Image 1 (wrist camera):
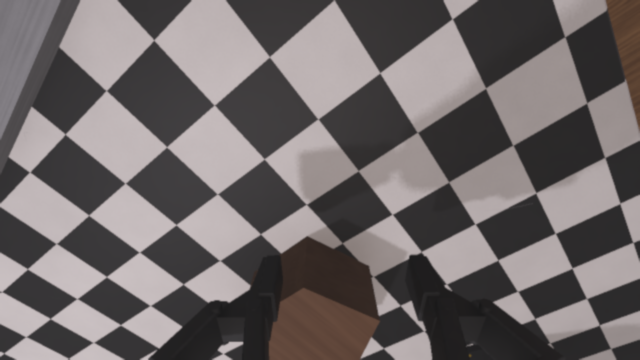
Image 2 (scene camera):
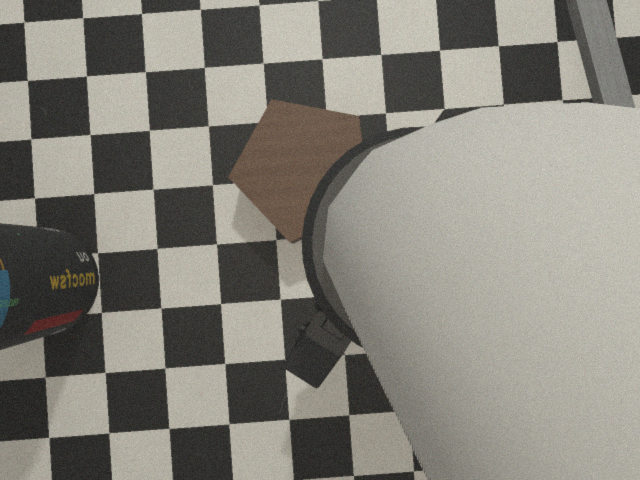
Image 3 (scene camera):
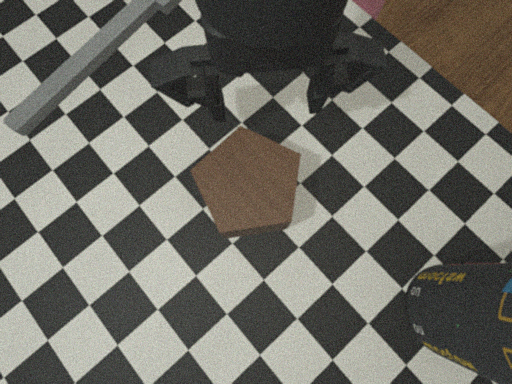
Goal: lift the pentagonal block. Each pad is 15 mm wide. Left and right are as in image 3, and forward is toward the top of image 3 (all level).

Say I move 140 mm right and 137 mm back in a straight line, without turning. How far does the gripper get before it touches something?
About 10 mm
